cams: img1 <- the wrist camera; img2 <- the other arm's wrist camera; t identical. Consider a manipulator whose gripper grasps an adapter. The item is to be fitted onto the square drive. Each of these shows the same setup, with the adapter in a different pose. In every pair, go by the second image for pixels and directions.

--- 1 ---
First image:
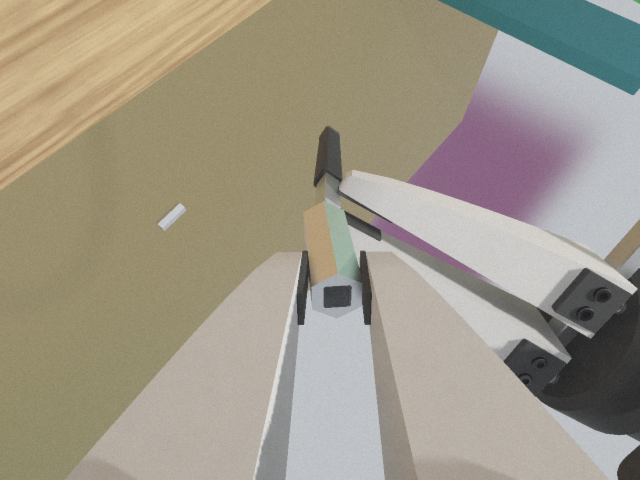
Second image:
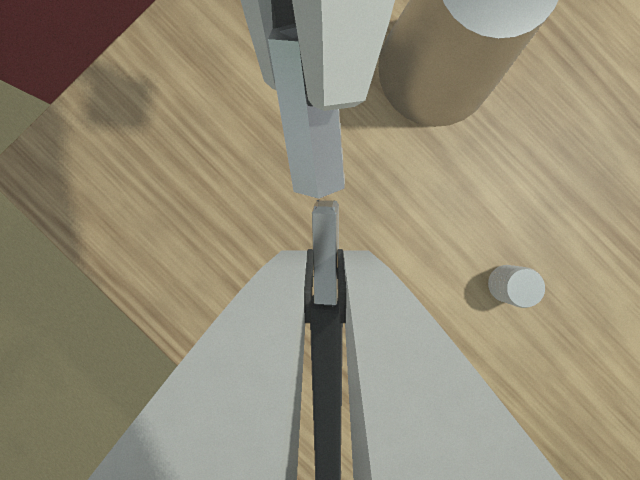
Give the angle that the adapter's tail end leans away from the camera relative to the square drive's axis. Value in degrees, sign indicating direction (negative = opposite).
-10.0
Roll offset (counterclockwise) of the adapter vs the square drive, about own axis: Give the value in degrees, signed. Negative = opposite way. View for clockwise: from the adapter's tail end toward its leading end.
34.8
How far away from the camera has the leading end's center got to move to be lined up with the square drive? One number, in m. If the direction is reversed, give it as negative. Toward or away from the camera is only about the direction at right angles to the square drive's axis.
-0.0004
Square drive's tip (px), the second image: [325, 203]

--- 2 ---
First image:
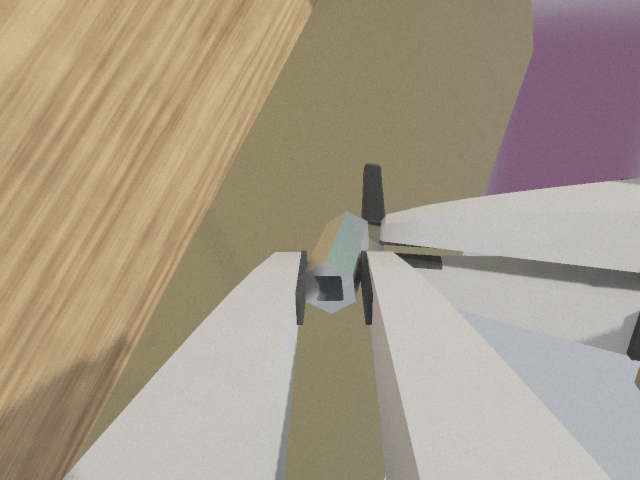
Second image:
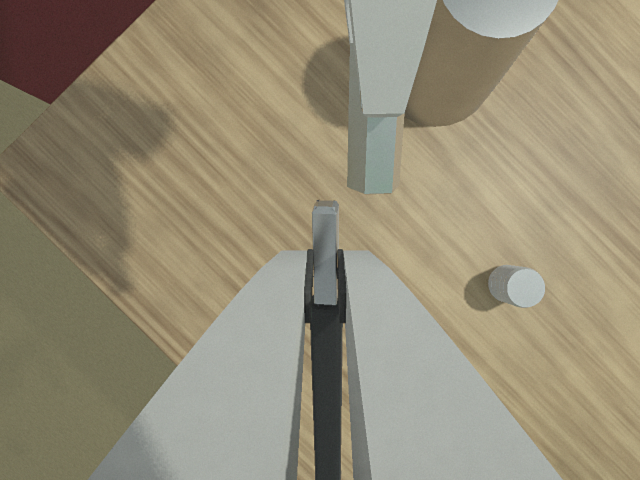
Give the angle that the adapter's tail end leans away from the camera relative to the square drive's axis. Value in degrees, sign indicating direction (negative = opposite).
5.4
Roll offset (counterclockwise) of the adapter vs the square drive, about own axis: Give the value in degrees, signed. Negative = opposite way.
12.9
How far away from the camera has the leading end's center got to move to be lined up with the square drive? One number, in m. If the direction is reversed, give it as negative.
-0.0091
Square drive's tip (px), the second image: [325, 203]

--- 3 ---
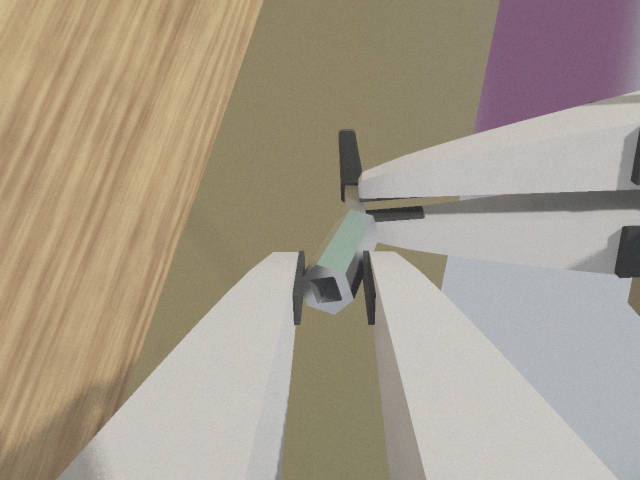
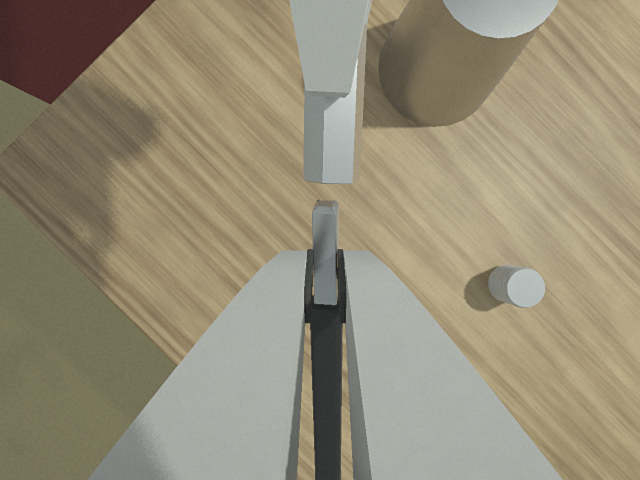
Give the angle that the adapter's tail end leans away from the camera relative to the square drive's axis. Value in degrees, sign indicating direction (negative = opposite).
15.0
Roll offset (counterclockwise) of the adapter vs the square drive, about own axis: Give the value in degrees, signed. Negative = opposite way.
17.7
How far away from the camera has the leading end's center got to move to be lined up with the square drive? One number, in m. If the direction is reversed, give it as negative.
0.0001
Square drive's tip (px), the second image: [325, 203]
